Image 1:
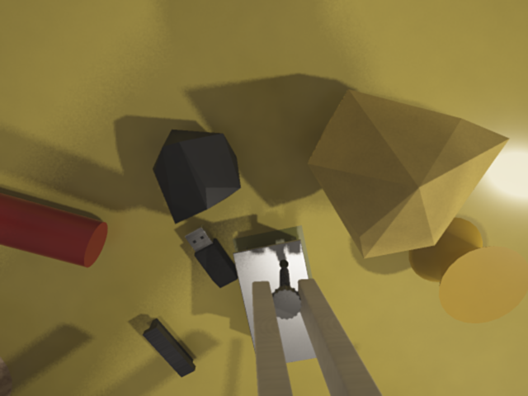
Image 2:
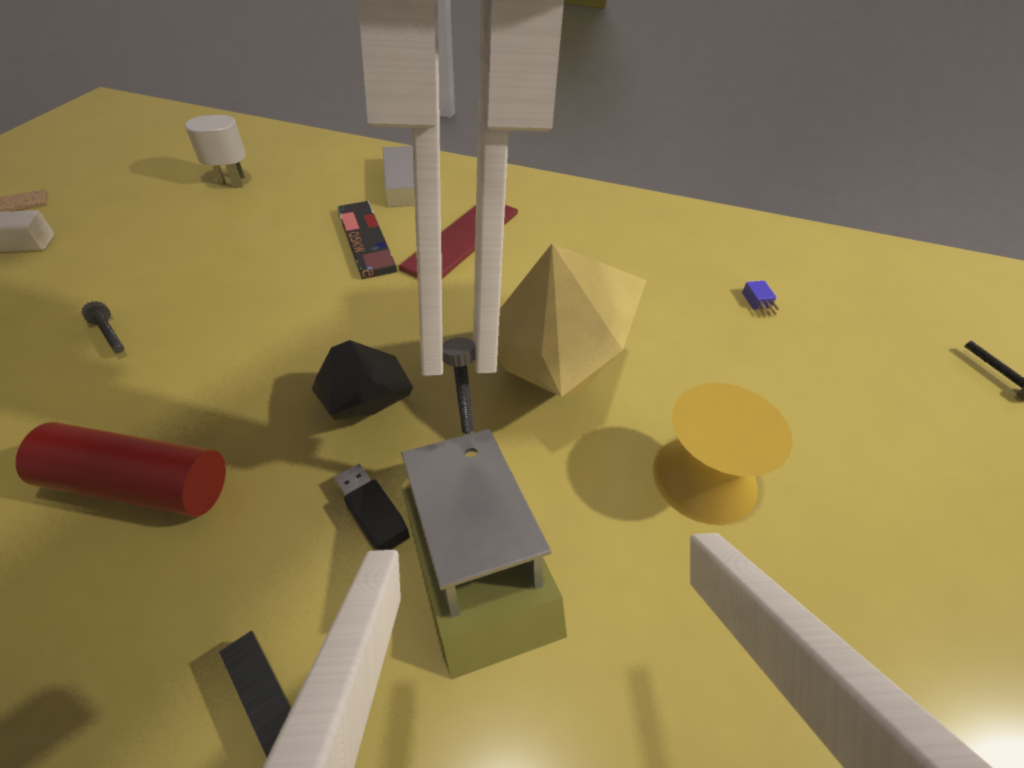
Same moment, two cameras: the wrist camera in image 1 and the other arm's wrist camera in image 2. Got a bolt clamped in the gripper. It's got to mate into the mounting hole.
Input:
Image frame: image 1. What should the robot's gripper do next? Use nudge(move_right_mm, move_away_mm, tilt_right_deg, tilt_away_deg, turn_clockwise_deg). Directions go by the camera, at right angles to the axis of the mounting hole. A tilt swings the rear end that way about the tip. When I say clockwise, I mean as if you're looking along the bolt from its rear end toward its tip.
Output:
nudge(0.0, 0.0, 0, 0, 0)
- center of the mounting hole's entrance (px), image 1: (283, 264)
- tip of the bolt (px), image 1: (284, 271)
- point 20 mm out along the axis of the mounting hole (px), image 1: (284, 277)
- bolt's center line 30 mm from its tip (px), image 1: (285, 296)
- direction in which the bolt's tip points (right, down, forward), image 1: [0.04, -0.09, 0.99]
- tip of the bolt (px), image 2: (468, 430)
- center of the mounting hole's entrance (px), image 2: (470, 452)
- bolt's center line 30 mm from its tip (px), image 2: (460, 365)
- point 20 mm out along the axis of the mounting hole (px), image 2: (465, 412)
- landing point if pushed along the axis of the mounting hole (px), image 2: (470, 452)
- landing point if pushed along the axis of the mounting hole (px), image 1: (283, 264)
